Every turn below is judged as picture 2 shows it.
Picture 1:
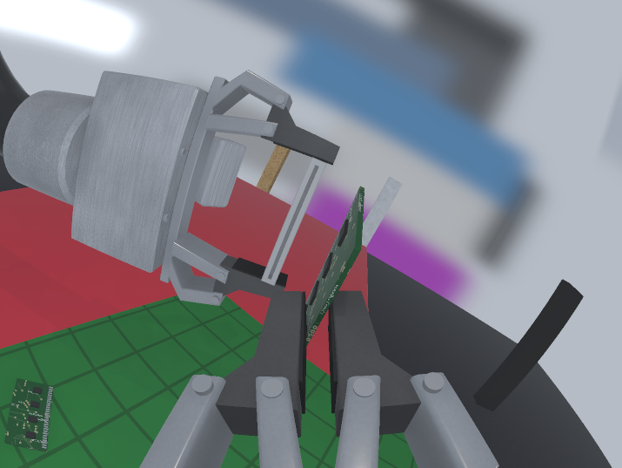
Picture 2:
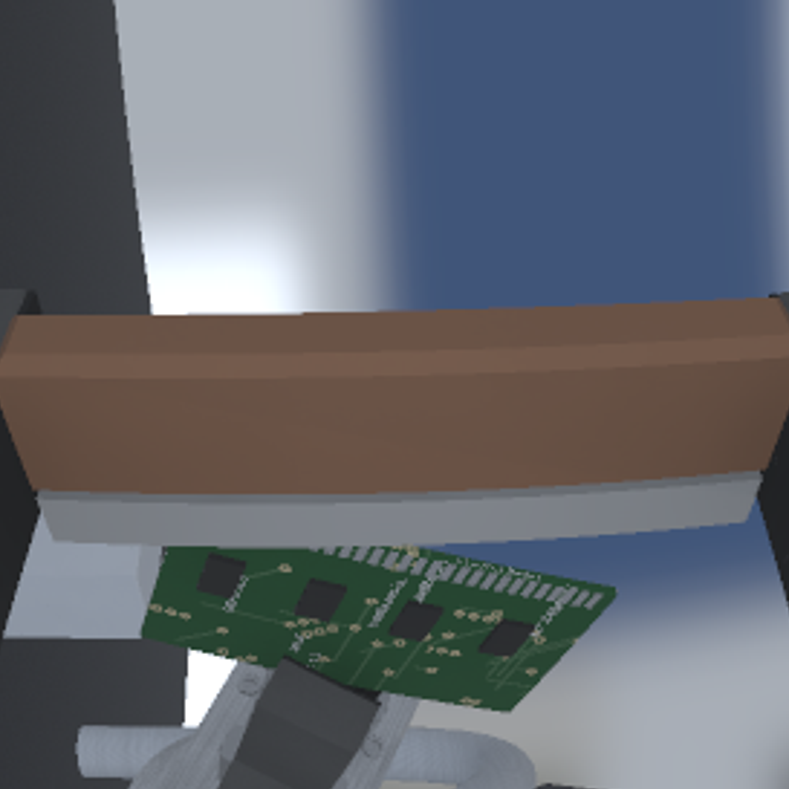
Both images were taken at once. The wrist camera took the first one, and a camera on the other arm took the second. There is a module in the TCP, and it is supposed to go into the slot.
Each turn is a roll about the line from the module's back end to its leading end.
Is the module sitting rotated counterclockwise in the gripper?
yes
